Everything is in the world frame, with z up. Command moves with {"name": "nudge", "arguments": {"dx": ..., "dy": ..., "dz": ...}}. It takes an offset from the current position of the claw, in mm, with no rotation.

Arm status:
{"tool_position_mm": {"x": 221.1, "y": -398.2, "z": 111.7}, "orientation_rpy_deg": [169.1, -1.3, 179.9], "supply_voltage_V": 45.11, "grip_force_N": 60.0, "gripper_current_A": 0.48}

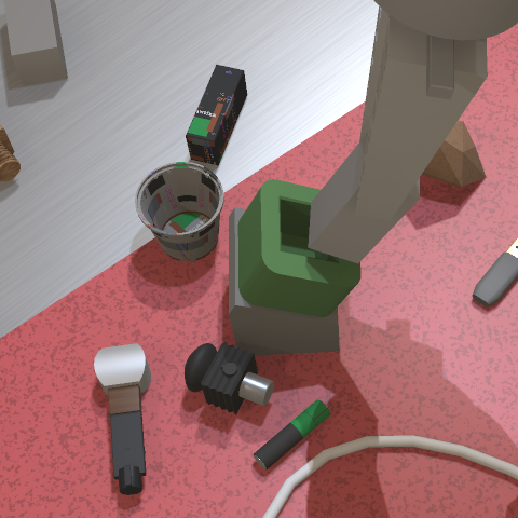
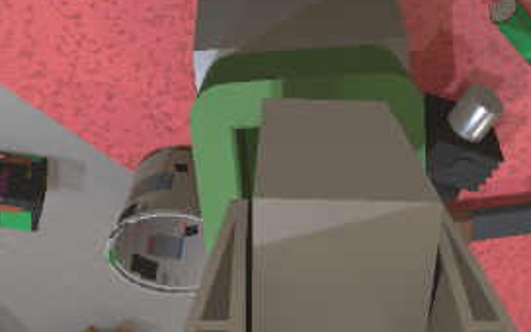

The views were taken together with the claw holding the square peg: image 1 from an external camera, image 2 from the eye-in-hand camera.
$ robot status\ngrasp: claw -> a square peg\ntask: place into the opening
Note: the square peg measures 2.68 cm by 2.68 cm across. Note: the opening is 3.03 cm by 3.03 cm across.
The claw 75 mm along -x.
{"name": "nudge", "arguments": {"dx": -75.0, "dy": 0.0, "dz": 0.0}}
